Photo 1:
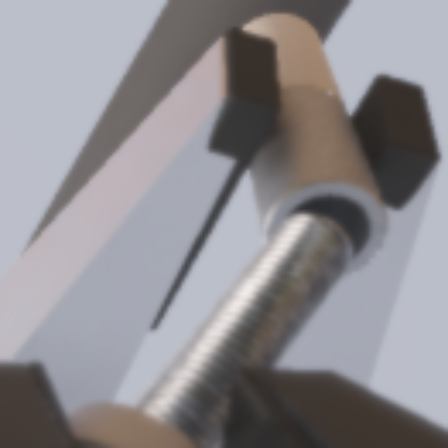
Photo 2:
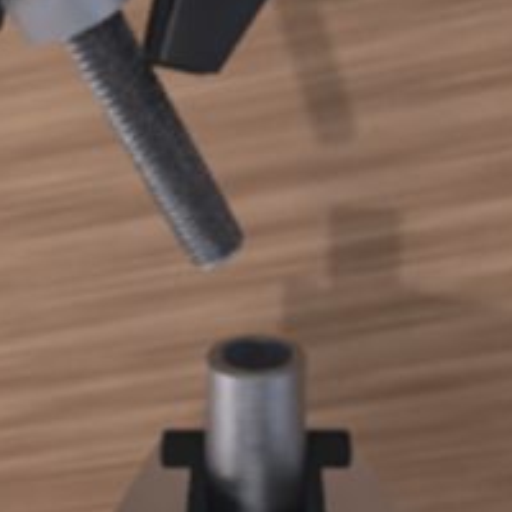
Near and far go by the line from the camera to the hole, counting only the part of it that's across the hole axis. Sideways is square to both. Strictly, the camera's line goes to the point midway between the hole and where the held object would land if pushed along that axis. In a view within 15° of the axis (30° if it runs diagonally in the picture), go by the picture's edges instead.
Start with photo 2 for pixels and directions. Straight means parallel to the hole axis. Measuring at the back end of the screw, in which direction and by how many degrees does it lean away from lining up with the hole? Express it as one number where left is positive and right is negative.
+24°
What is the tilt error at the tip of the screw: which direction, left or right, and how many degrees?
Right, 24°
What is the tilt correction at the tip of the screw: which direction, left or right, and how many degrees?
Left, 24°
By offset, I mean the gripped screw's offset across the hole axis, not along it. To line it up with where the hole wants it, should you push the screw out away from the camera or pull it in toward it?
Pull in
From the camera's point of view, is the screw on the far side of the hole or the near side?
The far side
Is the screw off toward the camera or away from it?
away
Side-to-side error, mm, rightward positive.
-4.8 mm
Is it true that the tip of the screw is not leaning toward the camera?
Yes
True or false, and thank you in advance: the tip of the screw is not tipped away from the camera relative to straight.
False
